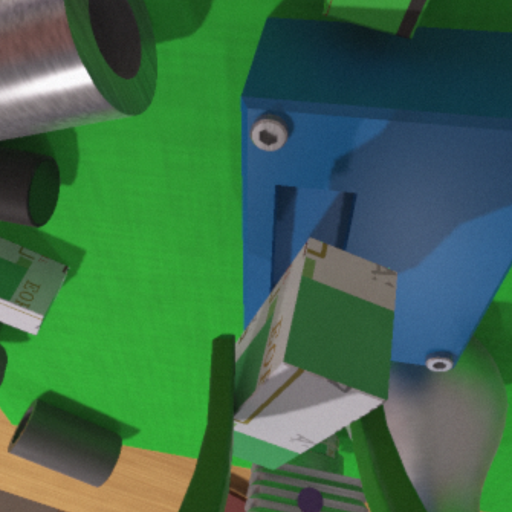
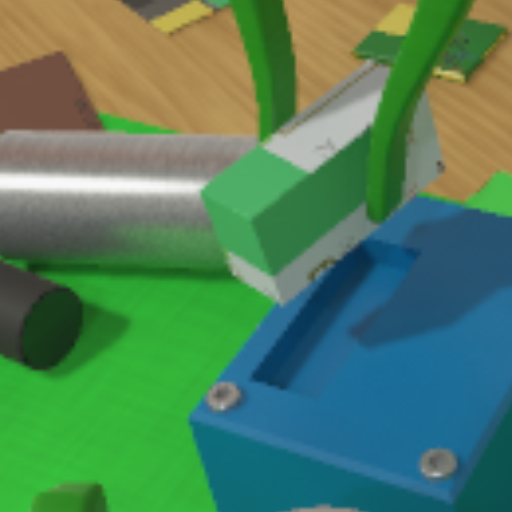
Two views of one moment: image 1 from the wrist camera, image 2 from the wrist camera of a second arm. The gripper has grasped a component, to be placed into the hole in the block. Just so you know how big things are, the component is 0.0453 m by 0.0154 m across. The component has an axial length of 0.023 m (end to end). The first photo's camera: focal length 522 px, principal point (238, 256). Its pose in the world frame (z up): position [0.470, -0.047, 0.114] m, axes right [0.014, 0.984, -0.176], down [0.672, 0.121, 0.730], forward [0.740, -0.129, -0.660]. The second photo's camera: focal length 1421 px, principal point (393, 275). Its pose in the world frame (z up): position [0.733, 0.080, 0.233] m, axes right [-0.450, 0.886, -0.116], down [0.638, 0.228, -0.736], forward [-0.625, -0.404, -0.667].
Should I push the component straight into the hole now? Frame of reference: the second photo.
Not yet. Swing the component's tail end 6° right, pivoting on its leading end. Twist it 19° counterclockwise, as seen from its tail end. Move the component 3.9 mm left and 5.4 mm closer to the camera. Then slide it straight in.
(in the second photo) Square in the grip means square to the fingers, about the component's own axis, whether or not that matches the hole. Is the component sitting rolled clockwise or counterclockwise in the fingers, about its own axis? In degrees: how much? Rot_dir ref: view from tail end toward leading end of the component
17° clockwise
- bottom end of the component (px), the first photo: (300, 316)
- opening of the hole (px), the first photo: (306, 266)
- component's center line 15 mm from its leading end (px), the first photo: (286, 386)
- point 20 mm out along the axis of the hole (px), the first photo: (297, 339)
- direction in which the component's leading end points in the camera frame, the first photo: [0.24, -0.77, 0.59]
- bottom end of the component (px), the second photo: (341, 222)
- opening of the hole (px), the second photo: (338, 312)
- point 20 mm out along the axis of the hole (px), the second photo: (324, 239)
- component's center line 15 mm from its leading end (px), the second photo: (323, 165)
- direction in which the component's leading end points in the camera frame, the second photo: [0.21, 0.70, 0.68]
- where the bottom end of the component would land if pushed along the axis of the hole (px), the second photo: (354, 291)
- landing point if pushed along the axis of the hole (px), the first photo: (309, 246)
